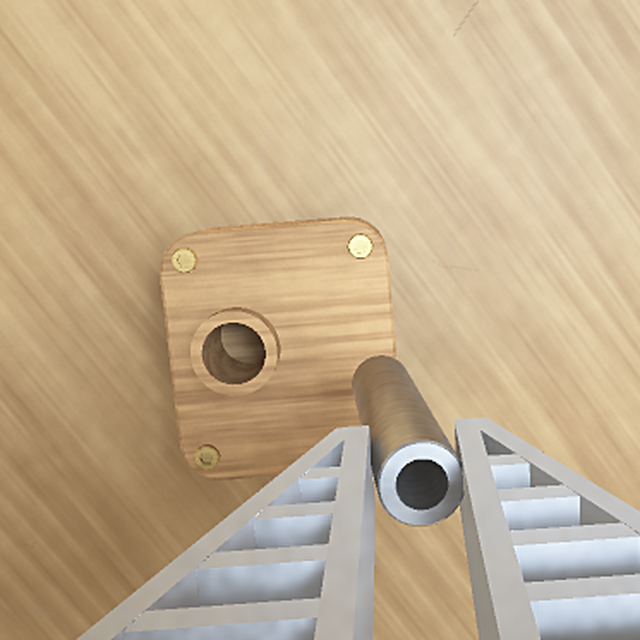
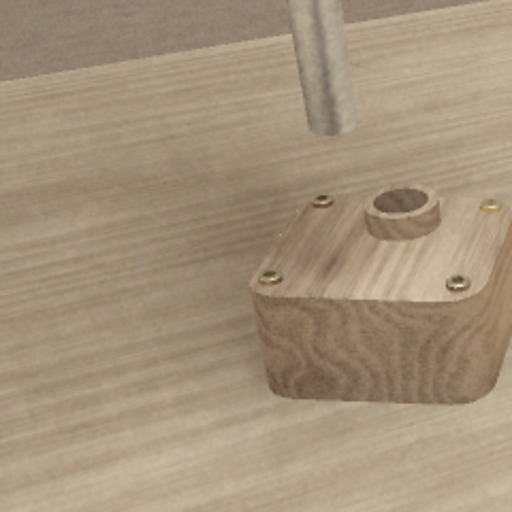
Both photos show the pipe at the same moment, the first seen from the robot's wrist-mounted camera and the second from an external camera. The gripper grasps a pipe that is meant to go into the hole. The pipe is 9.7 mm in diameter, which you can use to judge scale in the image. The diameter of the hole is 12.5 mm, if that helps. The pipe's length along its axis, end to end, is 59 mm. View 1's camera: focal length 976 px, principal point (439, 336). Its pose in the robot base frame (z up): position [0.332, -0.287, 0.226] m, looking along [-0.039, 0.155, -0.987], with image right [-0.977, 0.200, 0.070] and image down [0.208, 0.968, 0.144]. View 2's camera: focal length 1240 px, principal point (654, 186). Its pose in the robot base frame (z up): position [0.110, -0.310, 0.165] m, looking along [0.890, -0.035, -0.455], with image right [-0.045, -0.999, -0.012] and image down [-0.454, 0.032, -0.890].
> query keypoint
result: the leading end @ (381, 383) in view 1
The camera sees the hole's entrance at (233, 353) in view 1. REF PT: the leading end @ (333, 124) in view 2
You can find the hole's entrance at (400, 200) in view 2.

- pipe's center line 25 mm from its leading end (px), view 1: (394, 416)
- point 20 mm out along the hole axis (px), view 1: (218, 371)
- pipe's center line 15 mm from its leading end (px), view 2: (322, 55)
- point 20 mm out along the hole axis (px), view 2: (391, 121)
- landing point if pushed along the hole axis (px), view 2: (353, 263)
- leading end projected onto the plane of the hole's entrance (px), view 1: (379, 353)

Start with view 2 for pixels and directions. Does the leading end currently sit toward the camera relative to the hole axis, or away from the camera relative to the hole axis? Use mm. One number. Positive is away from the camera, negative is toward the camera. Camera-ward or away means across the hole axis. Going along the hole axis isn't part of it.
-26.2

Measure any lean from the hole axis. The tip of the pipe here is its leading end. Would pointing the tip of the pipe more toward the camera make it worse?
No

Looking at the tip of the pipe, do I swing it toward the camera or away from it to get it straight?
Toward

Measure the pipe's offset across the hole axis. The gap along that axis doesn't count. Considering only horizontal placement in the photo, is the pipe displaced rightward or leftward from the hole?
It's displaced leftward.

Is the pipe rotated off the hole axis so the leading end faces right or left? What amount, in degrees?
right, 1 degree

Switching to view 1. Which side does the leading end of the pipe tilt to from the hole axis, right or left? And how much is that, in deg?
left, 4 degrees

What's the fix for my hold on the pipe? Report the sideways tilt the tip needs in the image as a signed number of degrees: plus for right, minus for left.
4°
